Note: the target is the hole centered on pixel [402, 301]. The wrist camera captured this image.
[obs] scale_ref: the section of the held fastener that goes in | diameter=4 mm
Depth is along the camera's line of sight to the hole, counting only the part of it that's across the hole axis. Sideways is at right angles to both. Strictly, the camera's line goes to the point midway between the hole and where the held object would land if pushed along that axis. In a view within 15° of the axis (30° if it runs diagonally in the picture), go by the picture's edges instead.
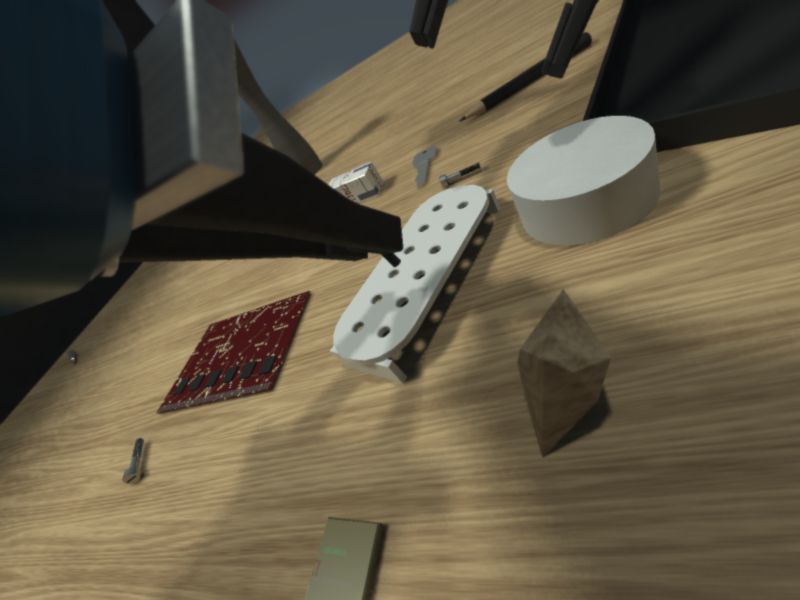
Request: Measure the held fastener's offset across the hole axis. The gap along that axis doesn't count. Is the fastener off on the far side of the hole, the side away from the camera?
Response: No
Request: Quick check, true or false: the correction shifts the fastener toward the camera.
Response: False
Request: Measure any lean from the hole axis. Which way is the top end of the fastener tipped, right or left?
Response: It's tipped left.
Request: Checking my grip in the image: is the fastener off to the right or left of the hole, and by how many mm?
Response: Right, 6.9 mm
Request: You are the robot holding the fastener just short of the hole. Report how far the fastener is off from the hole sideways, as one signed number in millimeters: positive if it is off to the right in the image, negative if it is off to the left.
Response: +6.9 mm
